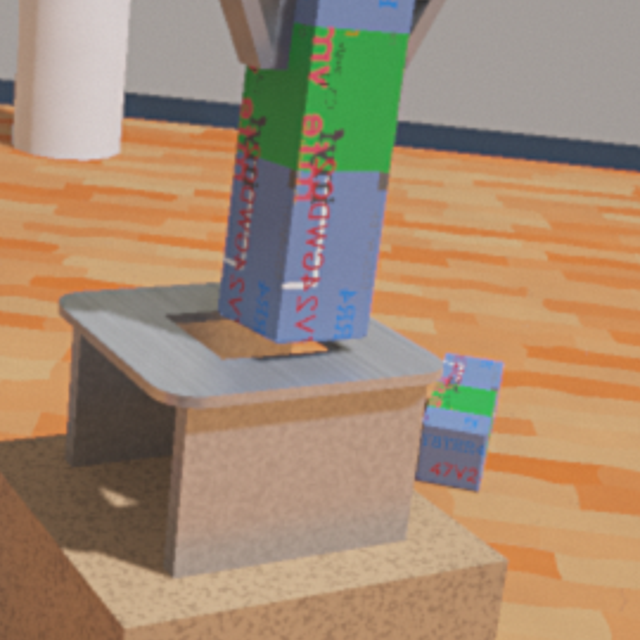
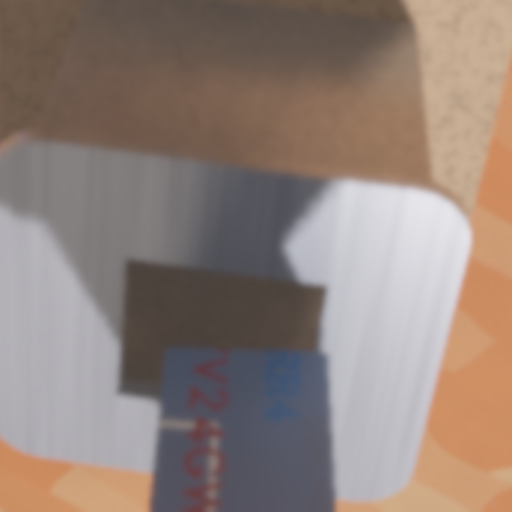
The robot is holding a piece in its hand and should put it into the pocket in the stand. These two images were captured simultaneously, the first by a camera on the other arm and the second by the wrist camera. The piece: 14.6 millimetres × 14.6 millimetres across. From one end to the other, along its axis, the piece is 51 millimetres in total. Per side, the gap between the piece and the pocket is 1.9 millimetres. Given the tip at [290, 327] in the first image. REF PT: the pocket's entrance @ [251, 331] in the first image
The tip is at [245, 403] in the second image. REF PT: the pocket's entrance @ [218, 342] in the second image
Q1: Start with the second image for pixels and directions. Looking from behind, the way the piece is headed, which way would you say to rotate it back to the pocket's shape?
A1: Clockwise.

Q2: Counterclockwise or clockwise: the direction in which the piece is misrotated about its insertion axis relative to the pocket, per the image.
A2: counterclockwise

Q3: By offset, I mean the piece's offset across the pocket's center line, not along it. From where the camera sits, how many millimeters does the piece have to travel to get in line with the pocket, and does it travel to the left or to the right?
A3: 3.1 mm, to the left

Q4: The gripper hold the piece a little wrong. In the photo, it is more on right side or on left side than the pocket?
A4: Right side

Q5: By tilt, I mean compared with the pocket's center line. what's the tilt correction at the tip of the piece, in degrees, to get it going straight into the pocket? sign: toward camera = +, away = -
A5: +3°

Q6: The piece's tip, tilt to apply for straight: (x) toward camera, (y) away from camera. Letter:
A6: x

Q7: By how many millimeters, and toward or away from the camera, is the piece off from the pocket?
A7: 4.9 mm away from the camera.

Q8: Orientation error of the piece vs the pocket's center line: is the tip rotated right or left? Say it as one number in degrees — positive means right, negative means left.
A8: -3

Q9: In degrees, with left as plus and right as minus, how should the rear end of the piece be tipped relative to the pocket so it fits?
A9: +3°
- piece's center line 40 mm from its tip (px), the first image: [329, 28]
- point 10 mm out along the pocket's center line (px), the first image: [258, 261]
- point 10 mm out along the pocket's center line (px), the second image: [205, 448]
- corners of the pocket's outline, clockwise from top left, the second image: [124, 258], [328, 285], [304, 421], [116, 394]
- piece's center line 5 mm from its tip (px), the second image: [244, 454]
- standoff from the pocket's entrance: 2.1 mm
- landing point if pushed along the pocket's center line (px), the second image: [247, 382]
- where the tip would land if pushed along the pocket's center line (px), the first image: [289, 341]

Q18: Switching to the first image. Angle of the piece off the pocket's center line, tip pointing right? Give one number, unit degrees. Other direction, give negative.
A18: -1

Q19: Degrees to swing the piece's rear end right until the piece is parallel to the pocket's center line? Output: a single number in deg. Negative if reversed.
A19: -1

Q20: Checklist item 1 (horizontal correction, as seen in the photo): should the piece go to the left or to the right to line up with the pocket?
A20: Left
